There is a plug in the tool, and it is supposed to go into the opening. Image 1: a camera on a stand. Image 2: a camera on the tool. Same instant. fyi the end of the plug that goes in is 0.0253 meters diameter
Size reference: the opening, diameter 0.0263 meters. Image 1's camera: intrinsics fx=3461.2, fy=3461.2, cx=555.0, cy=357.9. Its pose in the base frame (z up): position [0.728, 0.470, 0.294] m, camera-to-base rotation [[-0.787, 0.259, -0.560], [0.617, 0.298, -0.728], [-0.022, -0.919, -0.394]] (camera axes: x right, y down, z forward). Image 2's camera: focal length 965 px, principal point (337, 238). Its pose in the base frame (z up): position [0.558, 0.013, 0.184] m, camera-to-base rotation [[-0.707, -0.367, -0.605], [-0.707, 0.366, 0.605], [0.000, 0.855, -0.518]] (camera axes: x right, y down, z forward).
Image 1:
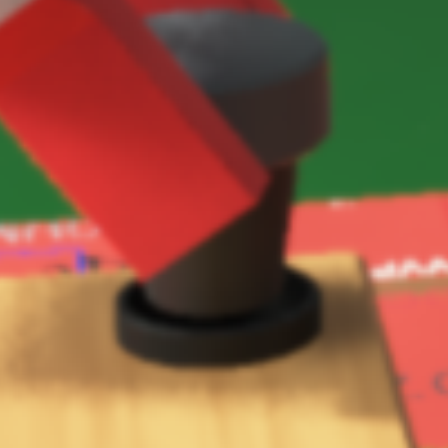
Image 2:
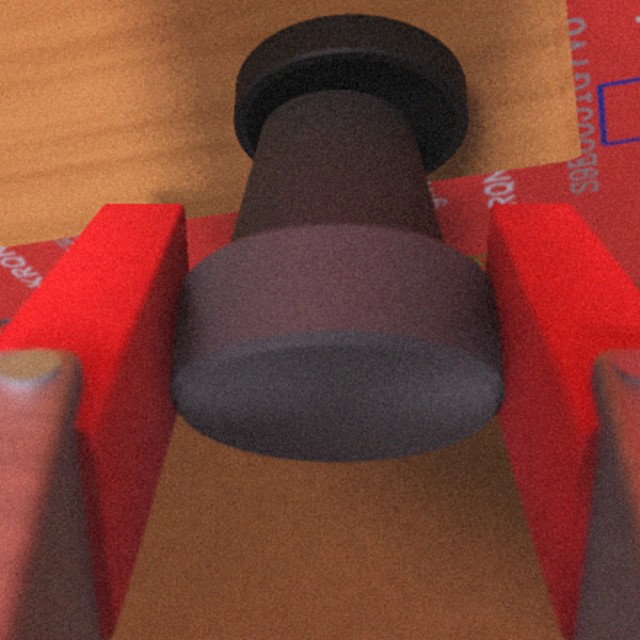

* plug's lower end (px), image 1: (215, 289)
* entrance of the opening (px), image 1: (217, 293)
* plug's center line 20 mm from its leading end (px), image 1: (206, 156)
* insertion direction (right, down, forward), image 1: [0.02, 0.92, 0.39]
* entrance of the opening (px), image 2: (351, 130)
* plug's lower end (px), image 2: (337, 139)
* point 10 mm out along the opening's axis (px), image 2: (351, 196)
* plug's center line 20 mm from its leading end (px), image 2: (337, 279)
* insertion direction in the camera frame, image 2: [0.00, -0.86, 0.52]
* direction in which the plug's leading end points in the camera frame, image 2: [0.00, -0.86, 0.52]
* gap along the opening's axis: 1.3 mm
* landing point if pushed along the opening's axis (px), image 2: (337, 130)
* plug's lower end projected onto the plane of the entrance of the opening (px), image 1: (215, 298)
